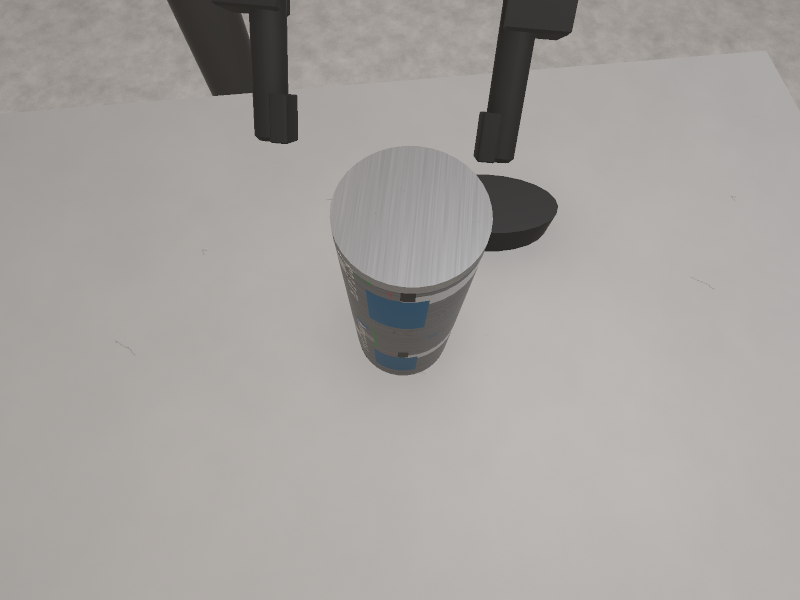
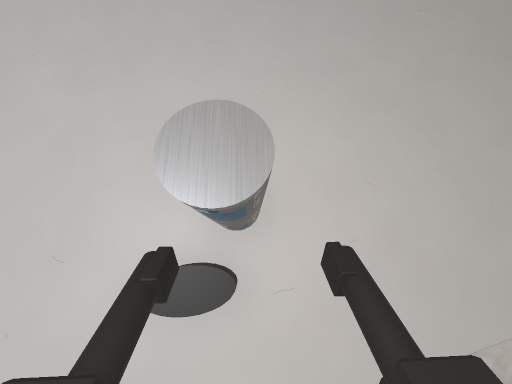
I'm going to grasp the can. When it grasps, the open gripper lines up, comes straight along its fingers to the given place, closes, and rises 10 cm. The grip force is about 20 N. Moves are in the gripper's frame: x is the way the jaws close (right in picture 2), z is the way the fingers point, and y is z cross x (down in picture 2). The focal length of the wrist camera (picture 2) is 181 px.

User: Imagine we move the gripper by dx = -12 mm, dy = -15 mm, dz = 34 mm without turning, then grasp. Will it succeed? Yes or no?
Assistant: Yes

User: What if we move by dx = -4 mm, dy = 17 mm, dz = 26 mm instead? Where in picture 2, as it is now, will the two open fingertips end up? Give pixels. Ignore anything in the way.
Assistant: [188, 244] and [298, 241]

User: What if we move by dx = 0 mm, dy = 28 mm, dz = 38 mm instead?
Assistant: [200, 243] and [299, 240]

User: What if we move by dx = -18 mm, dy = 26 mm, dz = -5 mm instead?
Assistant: [151, 298] and [287, 293]
